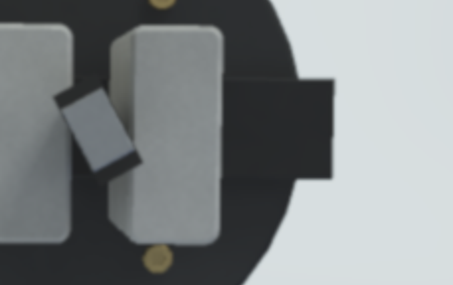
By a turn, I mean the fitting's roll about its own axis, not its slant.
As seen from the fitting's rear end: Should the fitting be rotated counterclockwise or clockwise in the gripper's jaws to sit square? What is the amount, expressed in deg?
counterclockwise, 28.9°
